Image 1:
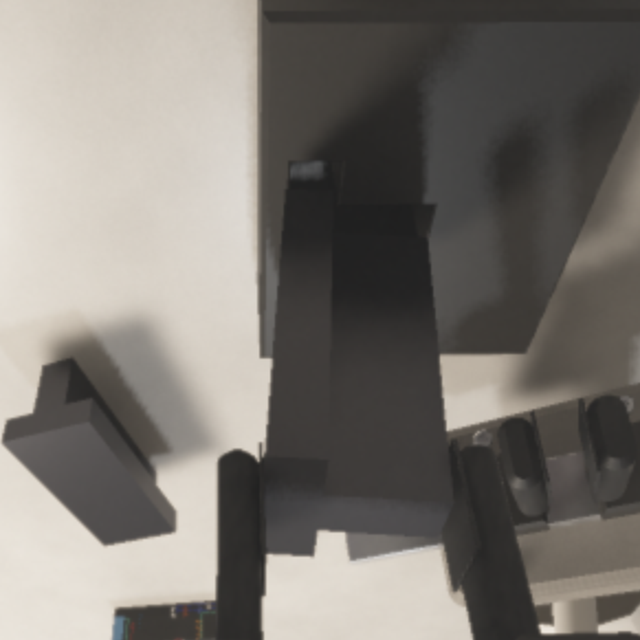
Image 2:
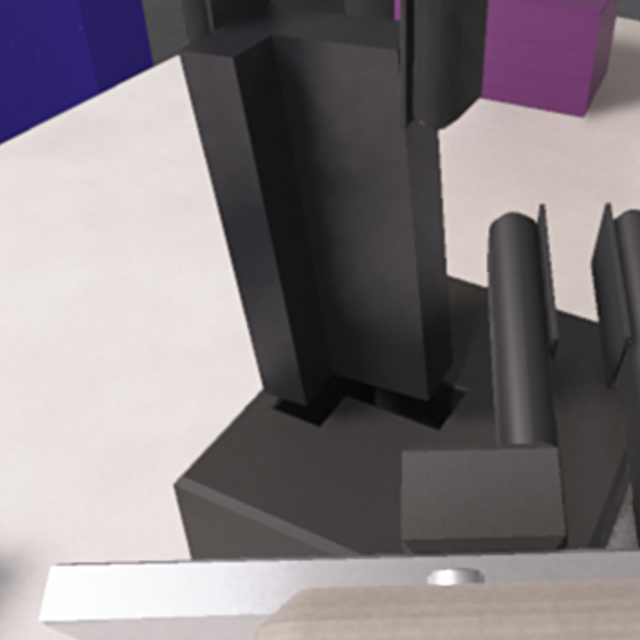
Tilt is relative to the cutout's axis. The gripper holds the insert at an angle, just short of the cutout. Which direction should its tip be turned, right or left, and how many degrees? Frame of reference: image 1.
Left, 5.5 degrees

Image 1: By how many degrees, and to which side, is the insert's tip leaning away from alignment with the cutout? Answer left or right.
5.5 degrees, right

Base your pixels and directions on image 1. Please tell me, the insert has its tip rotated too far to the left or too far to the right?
Too far to the right.

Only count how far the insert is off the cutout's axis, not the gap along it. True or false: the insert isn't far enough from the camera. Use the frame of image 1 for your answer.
False

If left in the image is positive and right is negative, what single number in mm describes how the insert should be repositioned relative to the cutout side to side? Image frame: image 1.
-2.0 mm
